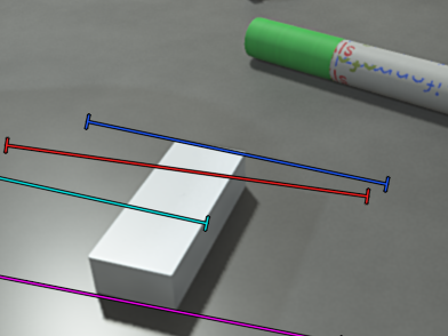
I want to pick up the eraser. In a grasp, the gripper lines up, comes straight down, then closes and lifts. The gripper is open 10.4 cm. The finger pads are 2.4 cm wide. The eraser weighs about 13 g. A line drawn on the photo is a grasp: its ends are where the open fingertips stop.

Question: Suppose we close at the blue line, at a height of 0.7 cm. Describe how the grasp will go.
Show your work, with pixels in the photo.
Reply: Open fingertips: (87, 121) and (386, 184)
Way in: clear.
The fingers overlap it by 0.6 cm from their tips.
Width at the pads: 2.2 cm
Once gripped, the pads press on it head-on.
Weight: about 13 g
Center of mass: (175, 217), 2.7 cm horizontally from the middle of where it's gripped
The pads can hold that.
Answer: It's held firmly, and lifts cleanly.
